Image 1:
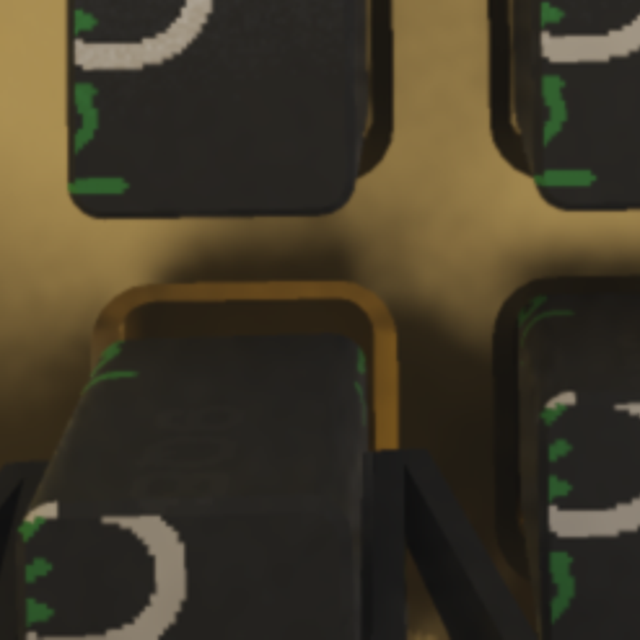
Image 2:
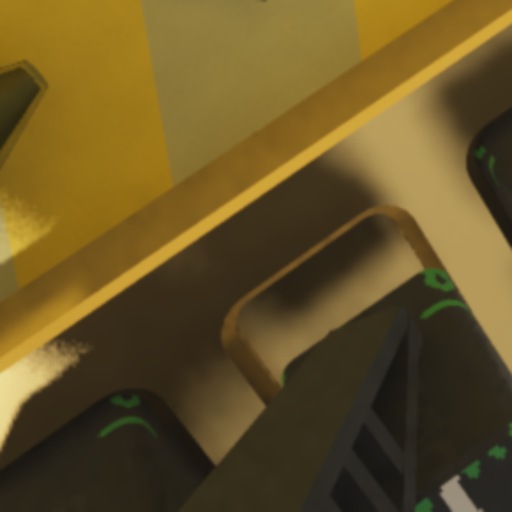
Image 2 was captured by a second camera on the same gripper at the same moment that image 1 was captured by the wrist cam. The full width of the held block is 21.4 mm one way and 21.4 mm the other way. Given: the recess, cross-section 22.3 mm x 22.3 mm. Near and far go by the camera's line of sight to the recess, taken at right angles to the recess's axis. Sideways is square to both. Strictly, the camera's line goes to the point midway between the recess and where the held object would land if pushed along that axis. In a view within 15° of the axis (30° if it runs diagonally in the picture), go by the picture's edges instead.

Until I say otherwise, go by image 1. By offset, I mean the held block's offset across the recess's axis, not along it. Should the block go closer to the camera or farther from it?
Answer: Farther

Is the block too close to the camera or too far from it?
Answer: Too close

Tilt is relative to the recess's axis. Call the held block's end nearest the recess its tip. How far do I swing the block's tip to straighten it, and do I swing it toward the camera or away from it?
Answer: 4°, away from the camera
